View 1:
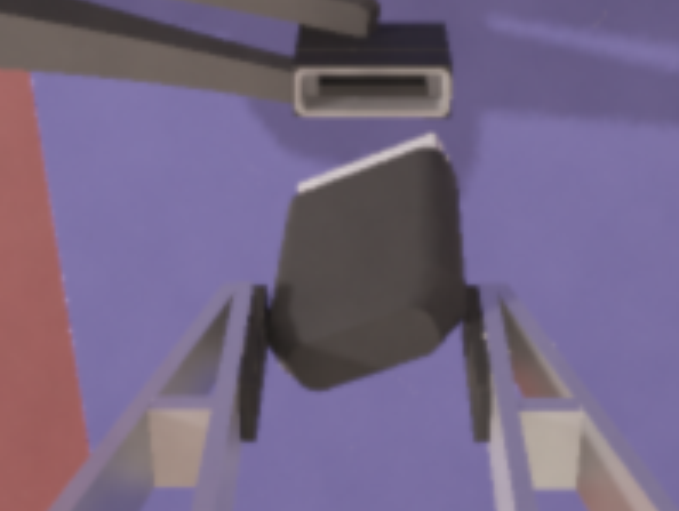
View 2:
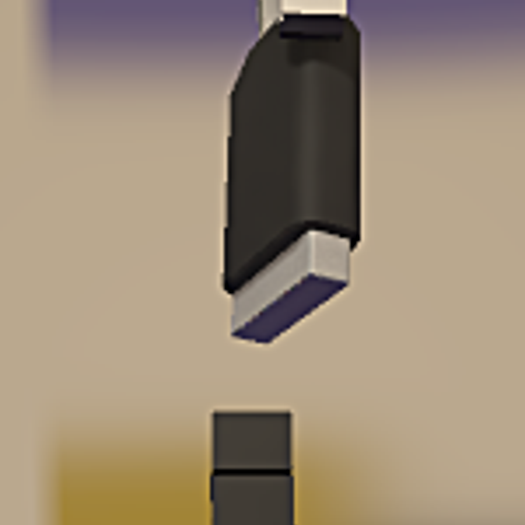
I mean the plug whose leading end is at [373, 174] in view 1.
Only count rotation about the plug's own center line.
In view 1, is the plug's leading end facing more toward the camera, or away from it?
Away
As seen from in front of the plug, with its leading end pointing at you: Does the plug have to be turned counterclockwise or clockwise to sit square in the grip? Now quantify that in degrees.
Counterclockwise, 24°
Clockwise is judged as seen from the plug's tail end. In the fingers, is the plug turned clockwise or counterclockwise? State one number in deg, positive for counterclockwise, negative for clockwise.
24
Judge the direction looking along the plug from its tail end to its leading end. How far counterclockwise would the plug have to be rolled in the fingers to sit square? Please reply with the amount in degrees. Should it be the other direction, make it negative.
-24
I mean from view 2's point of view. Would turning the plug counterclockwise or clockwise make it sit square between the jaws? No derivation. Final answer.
Counterclockwise
